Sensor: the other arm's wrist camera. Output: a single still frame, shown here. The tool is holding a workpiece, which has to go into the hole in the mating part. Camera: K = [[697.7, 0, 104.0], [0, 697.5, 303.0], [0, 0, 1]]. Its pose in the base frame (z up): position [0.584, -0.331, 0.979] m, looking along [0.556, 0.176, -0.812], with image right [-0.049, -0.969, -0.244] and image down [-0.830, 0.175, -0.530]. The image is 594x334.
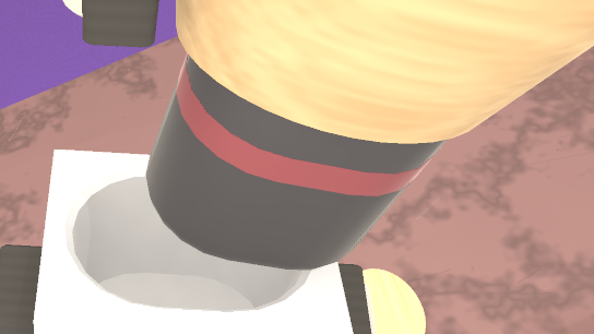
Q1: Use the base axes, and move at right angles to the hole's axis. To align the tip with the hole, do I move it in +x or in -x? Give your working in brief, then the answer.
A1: Move right ≈ -6.6 mm, along [-0.32, -0.91, -0.26]
Move away from the camera ≈ -3.7 mm, along [0.95, -0.29, -0.15]
x: -6.6 × -0.32 + -3.7 × 0.95 = -1.4 mm
So: -x
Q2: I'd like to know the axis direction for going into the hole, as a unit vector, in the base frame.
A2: [-0.06, 0.29, -0.96]
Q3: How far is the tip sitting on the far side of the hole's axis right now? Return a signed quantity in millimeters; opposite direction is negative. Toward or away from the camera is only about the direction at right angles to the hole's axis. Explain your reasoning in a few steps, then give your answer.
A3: Tip at (251, 201), hole at (190, 232)
Gap along the axis ≈ 4.3 mm
Pushed straight in, it lands at (244, 224)
Its miss has a component of 20.5 px away from the camera
Scale that way ≈ 5.48 px/mm
Offset = 20.5 / 5.48 = 3.7 mm
So: 3.7
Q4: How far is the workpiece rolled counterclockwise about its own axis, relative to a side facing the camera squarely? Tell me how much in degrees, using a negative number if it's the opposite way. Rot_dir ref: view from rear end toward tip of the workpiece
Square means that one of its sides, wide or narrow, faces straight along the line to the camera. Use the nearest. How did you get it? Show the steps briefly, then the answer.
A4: Across its tip, its midline runs from (150, 183) to (348, 217)
Square to the camera, that would run from (160, 150) to (345, 253)
So it's rolled about 27° counterclockwise
So: 27
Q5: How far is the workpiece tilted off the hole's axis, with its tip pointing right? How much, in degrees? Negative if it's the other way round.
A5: -10
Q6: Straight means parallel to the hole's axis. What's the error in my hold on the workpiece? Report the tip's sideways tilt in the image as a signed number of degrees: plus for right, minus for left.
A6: -10°
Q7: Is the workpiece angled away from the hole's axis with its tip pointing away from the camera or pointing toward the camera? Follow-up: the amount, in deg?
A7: Away, 2°
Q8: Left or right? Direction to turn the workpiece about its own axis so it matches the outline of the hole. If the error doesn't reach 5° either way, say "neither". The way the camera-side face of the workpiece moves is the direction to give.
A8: neither
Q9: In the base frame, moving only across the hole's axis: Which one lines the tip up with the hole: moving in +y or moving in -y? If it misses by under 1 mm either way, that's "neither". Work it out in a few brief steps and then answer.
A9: Move right ≈ -6.6 mm, along [-0.32, -0.91, -0.26]
Move away from the camera ≈ -3.7 mm, along [0.95, -0.29, -0.15]
y: -6.6 × -0.91 + -3.7 × -0.29 = 7.1 mm
So: +y
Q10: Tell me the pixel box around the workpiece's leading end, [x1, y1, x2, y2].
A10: [150, 138, 350, 269]
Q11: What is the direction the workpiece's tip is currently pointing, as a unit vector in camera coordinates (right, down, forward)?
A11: [-0.20, 0.52, 0.83]
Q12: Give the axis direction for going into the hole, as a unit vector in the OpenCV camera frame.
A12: [-0.05, 0.60, 0.80]
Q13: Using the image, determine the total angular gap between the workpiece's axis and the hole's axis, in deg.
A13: 10°
